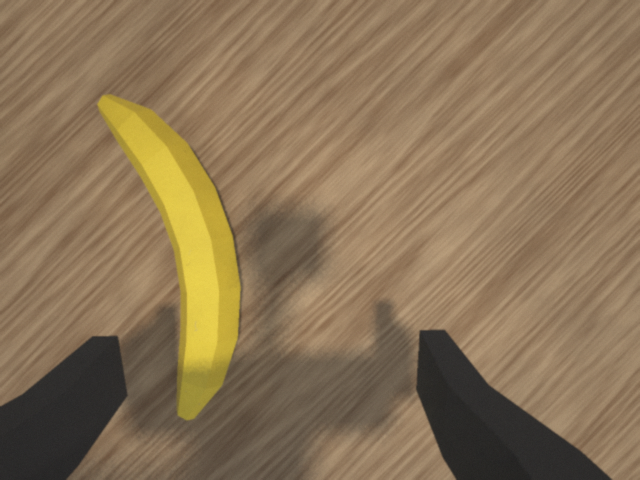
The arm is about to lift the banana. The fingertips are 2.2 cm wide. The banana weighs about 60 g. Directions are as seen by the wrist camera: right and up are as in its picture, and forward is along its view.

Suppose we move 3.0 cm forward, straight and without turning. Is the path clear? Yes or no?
Yes
